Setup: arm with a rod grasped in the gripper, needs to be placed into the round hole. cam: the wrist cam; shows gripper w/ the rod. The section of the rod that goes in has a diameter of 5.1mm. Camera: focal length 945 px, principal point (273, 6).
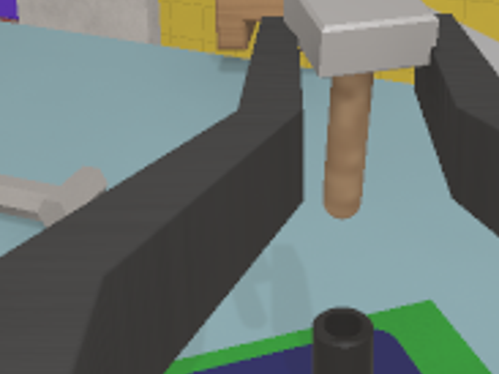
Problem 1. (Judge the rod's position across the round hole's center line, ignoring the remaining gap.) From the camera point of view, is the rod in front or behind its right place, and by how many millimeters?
Behind, 3.3 mm
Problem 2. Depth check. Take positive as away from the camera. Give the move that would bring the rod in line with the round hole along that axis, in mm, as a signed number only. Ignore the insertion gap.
-3.3
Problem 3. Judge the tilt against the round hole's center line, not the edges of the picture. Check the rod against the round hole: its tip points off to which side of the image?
Left
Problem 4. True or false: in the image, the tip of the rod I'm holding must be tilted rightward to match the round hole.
True
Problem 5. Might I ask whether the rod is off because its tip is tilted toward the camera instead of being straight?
No
